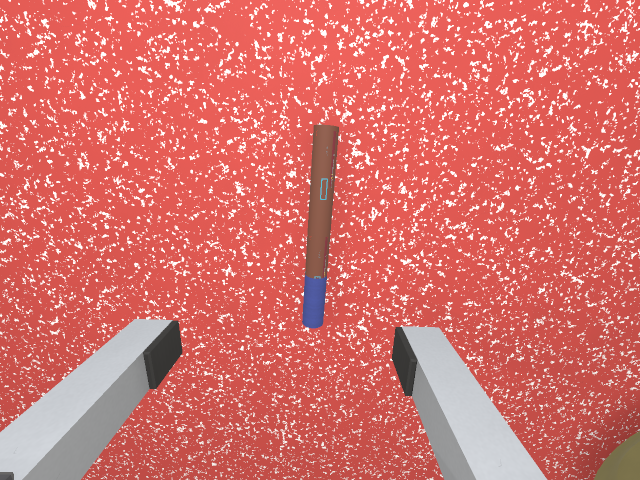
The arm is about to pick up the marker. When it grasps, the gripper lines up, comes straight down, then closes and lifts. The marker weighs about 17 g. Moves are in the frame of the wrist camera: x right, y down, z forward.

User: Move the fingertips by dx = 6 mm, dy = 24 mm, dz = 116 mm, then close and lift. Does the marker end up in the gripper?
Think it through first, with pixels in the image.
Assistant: Open fingertips: (265, 313) and (360, 316)
Their height above the table: 5 mm
Way in: clear.
The fingers overlap it by 11 mm from their tips.
Width at the pads: 16 mm
Once gripped, the pads press on it head-on.
Weight: about 17 g
Center of mass: (318, 234), 66 mm horizontally from the middle of where it's gripped
The pads can hold that.
Answer: Yes
